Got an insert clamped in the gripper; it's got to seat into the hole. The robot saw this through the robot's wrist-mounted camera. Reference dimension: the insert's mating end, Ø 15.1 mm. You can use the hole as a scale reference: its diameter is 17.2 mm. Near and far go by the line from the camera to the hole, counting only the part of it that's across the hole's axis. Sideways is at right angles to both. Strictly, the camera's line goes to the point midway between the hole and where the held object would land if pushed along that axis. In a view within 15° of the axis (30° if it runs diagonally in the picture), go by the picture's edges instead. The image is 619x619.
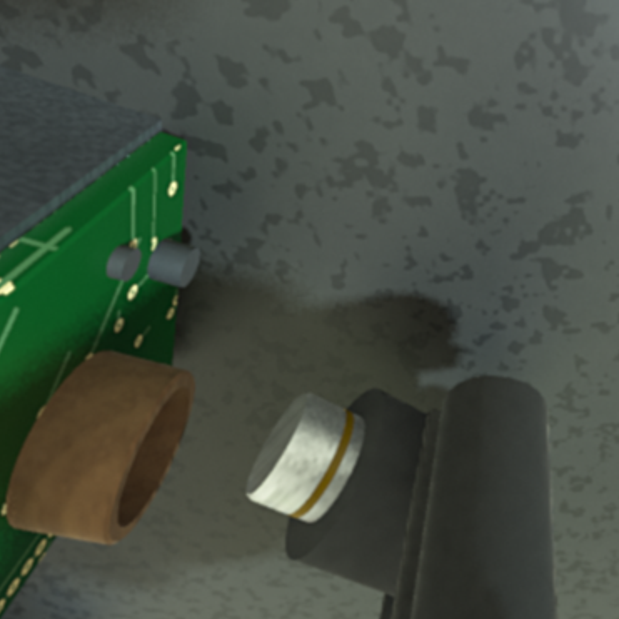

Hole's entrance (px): (157, 453)
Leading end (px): (277, 441)
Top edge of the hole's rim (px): (186, 386)
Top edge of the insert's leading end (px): (304, 393)
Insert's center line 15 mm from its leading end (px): (371, 483)
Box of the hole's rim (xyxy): [117, 385, 189, 527]
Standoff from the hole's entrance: 13.1 mm
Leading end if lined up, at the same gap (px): (263, 476)
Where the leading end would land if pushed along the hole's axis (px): (175, 418)

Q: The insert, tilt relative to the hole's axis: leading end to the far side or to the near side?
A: Near side

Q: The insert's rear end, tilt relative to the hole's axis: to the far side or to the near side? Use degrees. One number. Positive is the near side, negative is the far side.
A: -16

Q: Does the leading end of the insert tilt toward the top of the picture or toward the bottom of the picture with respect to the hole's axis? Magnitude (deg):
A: 10° up

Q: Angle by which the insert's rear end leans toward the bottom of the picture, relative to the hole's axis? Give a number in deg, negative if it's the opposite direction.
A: 10

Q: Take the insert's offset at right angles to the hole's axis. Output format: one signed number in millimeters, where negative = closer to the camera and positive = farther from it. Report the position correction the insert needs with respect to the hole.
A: -1.7

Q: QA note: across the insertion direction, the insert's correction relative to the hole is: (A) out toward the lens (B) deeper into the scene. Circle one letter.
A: A
